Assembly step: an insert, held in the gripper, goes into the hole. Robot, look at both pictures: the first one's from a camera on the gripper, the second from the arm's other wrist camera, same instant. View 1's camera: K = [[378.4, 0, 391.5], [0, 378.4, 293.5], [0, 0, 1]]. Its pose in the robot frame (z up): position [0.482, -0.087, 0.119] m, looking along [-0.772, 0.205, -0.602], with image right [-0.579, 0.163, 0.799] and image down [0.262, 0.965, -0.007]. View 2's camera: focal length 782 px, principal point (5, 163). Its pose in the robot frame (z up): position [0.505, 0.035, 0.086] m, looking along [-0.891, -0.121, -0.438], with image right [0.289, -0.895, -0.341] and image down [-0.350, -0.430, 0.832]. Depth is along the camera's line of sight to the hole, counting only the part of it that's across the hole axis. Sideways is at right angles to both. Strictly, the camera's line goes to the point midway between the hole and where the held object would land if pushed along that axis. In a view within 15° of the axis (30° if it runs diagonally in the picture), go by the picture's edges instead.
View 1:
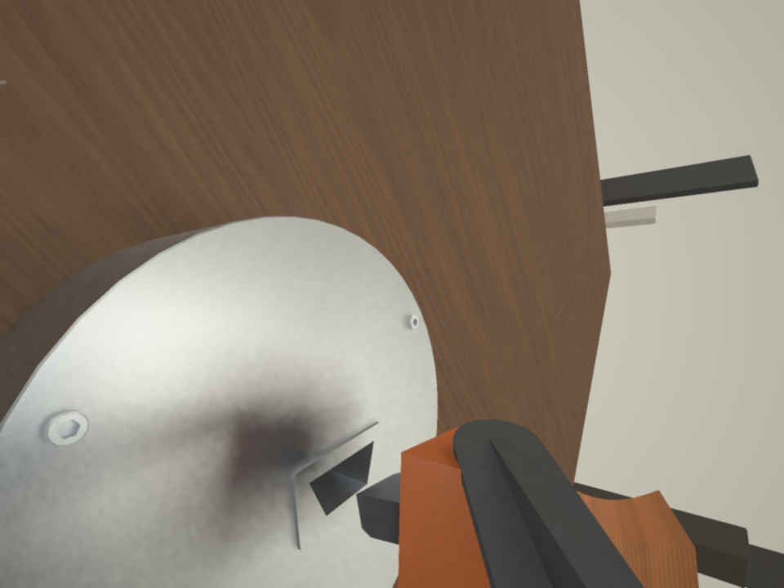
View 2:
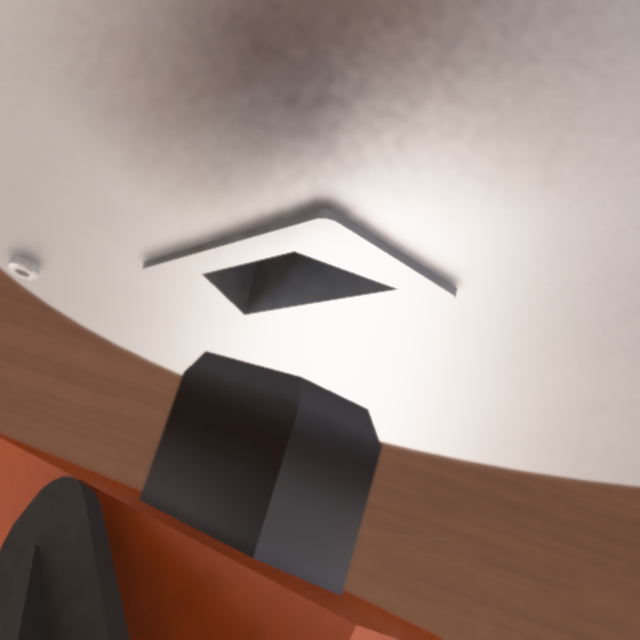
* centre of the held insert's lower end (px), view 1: (375, 500)
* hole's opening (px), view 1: (346, 479)
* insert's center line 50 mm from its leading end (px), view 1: (590, 546)
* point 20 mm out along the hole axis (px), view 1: (403, 502)
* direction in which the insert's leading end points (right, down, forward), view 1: [-0.89, 0.06, 0.44]
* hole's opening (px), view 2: (279, 283)
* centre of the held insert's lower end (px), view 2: (270, 375)
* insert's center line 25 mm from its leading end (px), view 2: (202, 589)
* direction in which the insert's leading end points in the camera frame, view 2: [0.39, -0.88, 0.26]
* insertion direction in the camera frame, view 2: [0.34, -0.83, 0.44]
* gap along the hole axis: 0.0128 m
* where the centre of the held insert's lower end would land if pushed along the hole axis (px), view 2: (290, 278)
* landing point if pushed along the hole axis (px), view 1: (340, 486)
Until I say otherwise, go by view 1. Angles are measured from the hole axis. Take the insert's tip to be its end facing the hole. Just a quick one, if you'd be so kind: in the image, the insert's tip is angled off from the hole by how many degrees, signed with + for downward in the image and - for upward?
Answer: +8°
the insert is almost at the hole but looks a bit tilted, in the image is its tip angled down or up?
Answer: its tip is angled down.
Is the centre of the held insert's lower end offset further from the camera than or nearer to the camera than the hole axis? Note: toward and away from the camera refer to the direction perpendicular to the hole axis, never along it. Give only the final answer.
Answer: nearer
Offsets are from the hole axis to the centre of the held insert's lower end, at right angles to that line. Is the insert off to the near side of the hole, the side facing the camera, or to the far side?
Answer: near
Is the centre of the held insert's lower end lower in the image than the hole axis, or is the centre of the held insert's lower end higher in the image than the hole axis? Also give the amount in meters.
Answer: lower, 0.0021 m
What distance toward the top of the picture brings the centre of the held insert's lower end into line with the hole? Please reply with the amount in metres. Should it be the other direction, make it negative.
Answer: 0.0021
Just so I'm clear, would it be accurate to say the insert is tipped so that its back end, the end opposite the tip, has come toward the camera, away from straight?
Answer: No
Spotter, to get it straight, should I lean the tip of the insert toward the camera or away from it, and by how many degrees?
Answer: Away from the camera, 7°
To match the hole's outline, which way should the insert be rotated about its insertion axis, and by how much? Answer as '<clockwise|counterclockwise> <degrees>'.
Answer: counterclockwise 16
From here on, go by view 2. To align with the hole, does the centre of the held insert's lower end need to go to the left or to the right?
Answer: left
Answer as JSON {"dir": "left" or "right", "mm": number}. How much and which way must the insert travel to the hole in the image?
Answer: {"dir": "left", "mm": 1.1}
